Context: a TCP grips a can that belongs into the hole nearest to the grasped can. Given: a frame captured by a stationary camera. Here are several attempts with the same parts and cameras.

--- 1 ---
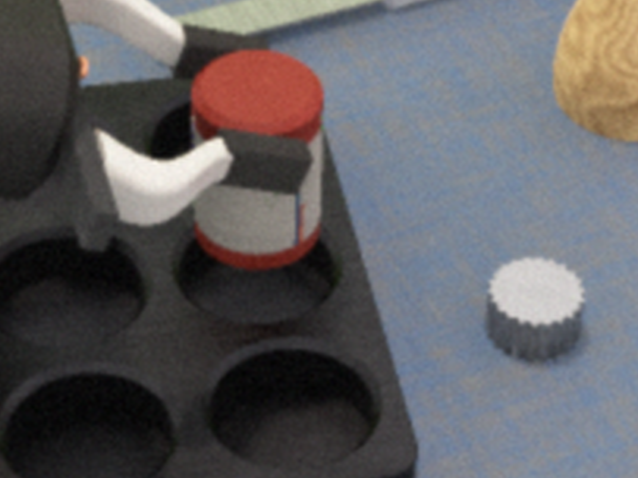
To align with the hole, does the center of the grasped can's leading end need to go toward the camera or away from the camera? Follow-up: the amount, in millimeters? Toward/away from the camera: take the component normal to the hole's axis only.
0.0 mm
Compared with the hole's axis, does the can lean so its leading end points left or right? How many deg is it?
0 degrees
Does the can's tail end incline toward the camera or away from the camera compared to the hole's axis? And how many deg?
0 degrees
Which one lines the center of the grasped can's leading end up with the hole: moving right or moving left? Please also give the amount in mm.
0.0 mm
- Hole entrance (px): x=257, y=263
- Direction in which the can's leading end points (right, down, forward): [-0.06, 0.69, 0.72]

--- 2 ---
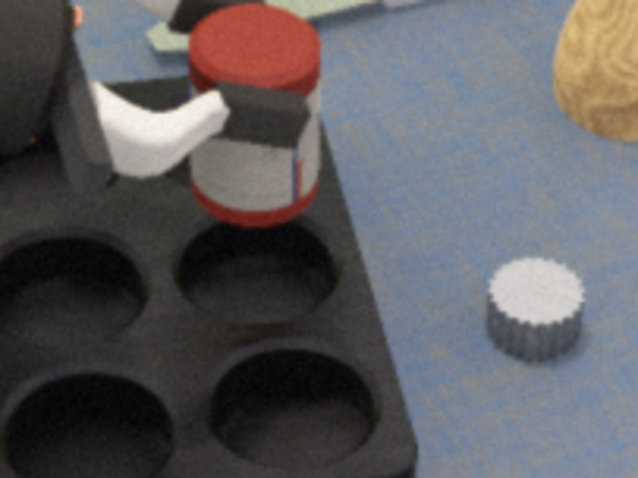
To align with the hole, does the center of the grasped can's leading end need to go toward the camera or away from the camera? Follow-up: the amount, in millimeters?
Toward, 2.8 mm
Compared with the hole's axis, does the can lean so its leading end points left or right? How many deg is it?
0 degrees
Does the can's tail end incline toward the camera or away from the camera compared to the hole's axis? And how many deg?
0 degrees
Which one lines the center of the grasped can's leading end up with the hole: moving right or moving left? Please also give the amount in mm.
Right, 0.6 mm
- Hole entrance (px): x=257, y=263
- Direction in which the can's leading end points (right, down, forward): [-0.06, 0.69, 0.72]

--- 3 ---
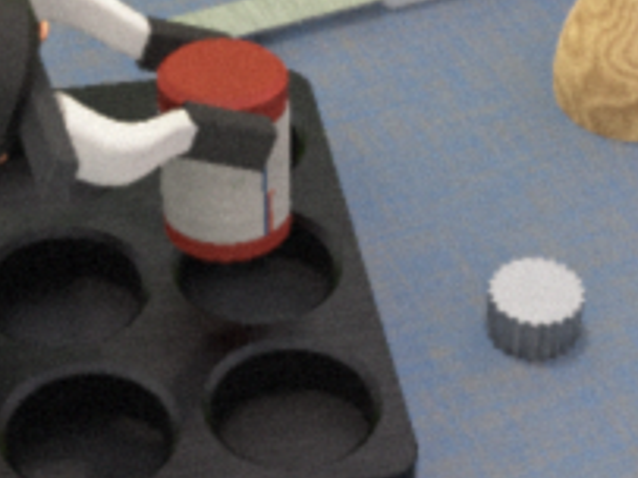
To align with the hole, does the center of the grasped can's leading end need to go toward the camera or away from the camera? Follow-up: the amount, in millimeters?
Away, 1.2 mm
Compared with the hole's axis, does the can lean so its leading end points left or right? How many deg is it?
Right, 1 degree
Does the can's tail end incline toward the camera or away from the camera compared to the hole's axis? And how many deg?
Away, 7 degrees
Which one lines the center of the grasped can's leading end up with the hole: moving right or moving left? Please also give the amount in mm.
Right, 7.5 mm
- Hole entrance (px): x=257, y=263
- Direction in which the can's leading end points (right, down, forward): [-0.03, 0.78, 0.63]

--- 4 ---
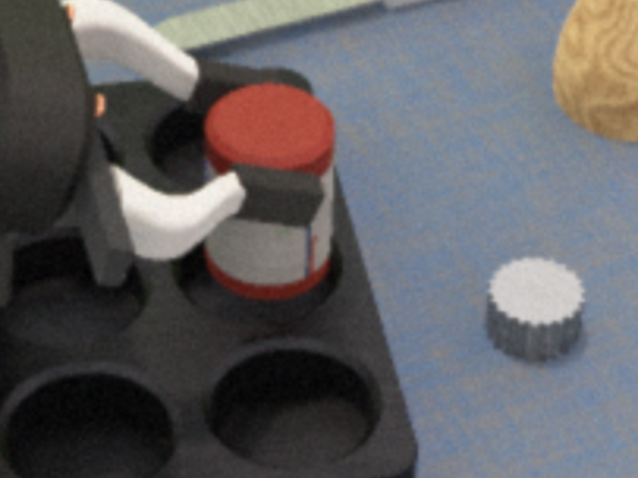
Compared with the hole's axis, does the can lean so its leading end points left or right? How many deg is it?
0 degrees
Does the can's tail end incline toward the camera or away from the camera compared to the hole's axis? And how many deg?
0 degrees
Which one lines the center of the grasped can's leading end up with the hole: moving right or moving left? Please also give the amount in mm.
Left, 2.8 mm
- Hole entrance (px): x=257, y=263
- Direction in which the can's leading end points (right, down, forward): [-0.07, 0.69, 0.72]
